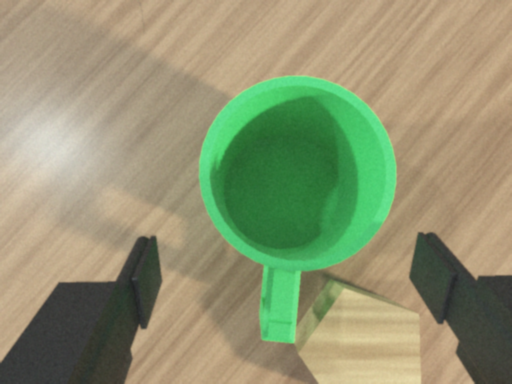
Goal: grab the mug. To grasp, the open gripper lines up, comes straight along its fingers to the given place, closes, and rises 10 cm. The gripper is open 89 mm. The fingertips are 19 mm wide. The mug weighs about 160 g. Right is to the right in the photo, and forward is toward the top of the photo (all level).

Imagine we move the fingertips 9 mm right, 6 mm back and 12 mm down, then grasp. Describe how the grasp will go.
It's held firmly, and lifts cleanly.

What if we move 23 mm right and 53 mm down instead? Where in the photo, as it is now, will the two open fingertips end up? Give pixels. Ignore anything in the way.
(233, 249) and (414, 247)

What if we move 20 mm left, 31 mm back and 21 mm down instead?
(121, 332) and (344, 328)
